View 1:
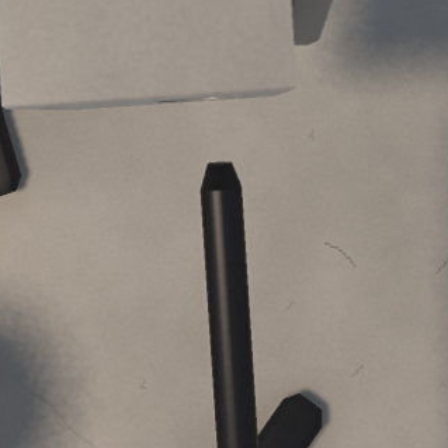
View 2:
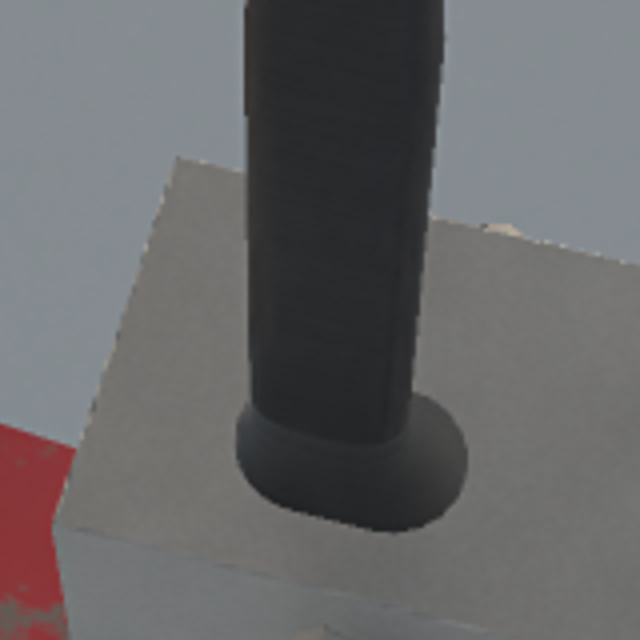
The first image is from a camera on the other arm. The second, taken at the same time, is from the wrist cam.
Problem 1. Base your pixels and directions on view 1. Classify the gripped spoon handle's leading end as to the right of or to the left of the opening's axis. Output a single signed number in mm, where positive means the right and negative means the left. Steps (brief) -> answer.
Leading end at (219, 163), opening at (199, 99)
Gap along the axis ≈ 10.7 mm
Pushed straight in, it lands at (215, 98)
Its miss has a component of 15.9 px to the right
Scale that way ≈ 6.13 px/mm
Offset = 15.9 / 6.13 = 2.6 mm
Final answer: 2.6
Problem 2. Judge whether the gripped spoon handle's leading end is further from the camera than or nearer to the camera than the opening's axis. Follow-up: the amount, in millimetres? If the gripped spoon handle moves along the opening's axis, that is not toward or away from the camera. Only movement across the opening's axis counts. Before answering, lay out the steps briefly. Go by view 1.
View 1: leading end at (219, 163), opening at (199, 99)
View 2: leading end at (329, 419), opening at (351, 449)
Let g be the gap along the axis, d the offset away from view 1's camera, and s the offset to the right in view 1
s ≈ 2.6 mm
In view 1 it looks 10.7 mm out along the axis: 1.0 g + 0.02 d = 10.7
In view 2 it looks -2.0 mm across the axis (right is positive): -0.98 d - 0.22 s = -2.0
Solving: g = 10.7 mm, d = 1.5 mm
Final answer: 1.5 mm further
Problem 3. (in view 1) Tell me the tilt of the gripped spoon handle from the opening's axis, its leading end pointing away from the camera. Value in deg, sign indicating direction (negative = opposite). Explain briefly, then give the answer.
Leading end at (219, 163)
30 mm back along its center line: (231, 342)
If it were straight, that would be at (231, 342)
The difference has a component of 0.0 px nearer to the camera
At about 1.46 px/mm, that's 0.0 / 1.46 = 0.0 mm
Its tail end leans asin(0.0 / 30) = 0° that way
Final answer: 0
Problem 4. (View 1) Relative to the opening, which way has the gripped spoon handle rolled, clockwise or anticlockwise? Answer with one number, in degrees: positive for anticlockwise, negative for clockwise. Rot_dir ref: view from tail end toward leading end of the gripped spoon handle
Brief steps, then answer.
Across its leading end, its midline runs from (207, 163) to (231, 162)
Matched to the opening, that would run from (207, 163) to (231, 162)
So it's rolled about 0°
Final answer: 0
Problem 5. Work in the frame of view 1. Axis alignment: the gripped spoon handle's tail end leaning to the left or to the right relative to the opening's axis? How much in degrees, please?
0 degrees
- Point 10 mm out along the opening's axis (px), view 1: (203, 160)
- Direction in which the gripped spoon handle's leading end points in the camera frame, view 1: [-0.07, -1.00, -0.04]
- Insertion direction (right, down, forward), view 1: [-0.07, -1.00, -0.04]
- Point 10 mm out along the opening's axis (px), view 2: (353, 400)
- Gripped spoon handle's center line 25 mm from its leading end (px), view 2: (334, 281)
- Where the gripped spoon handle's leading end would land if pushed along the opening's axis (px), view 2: (327, 471)
